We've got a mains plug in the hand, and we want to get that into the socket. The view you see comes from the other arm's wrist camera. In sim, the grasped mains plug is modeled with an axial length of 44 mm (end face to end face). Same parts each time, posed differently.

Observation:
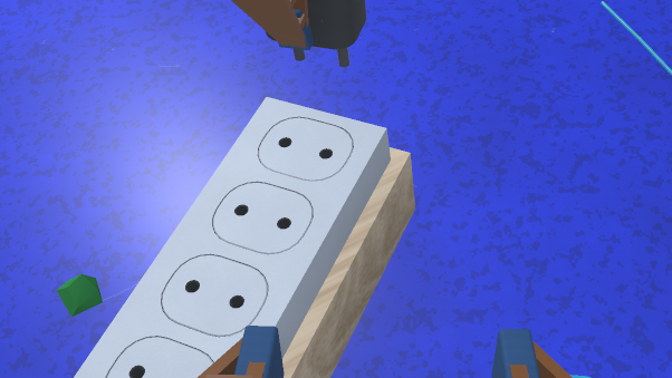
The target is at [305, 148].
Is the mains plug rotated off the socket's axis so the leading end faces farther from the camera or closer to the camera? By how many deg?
closer, 3°

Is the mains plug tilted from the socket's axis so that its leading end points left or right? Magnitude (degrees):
left, 3°

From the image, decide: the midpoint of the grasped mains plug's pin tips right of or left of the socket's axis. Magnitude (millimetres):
right, 15 mm

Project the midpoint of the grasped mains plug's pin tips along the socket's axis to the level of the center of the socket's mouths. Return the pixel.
[330, 98]

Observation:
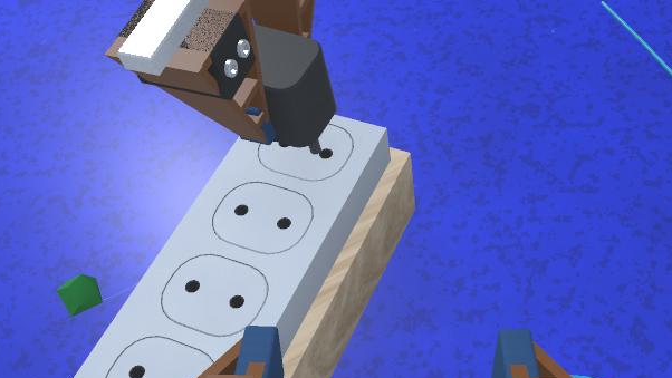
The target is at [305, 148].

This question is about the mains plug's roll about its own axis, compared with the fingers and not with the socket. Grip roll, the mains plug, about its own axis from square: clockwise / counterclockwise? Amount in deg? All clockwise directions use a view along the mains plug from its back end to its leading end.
clockwise, 6°

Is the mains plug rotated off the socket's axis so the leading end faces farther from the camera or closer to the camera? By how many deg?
farther, 1°

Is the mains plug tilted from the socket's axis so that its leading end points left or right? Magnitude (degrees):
right, 2°

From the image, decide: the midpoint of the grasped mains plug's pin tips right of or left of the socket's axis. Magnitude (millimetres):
left, 4 mm

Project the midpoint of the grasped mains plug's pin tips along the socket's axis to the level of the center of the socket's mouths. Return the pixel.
[300, 161]
